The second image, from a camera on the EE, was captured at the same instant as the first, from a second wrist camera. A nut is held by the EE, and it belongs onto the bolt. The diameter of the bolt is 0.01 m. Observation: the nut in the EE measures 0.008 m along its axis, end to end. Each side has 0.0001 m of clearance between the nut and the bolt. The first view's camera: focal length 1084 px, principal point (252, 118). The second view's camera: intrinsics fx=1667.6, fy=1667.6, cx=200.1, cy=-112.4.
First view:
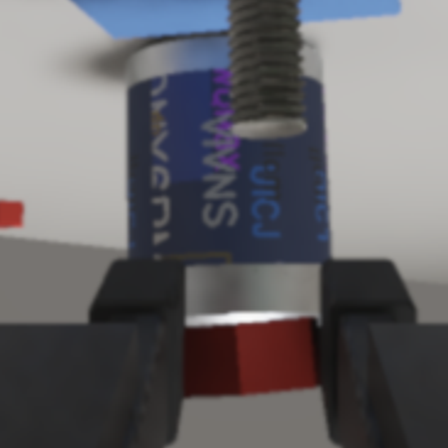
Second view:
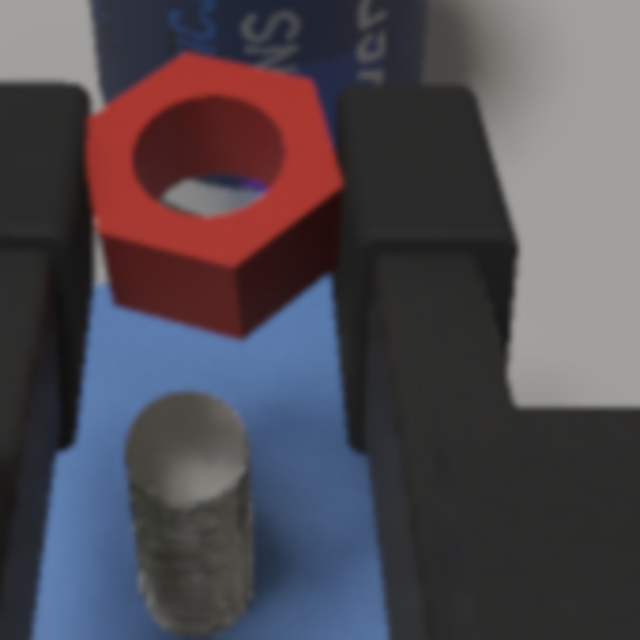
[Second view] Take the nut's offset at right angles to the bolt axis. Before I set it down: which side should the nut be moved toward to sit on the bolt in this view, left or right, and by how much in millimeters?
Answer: Left, 3.3 millimeters

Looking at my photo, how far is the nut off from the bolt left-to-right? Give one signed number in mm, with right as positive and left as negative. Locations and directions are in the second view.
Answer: +3.3 mm

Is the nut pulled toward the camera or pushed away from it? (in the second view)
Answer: pushed

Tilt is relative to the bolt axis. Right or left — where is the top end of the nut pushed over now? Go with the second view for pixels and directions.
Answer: It is pushed over to the left.

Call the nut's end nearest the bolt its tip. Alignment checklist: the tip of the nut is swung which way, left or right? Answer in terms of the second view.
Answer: right
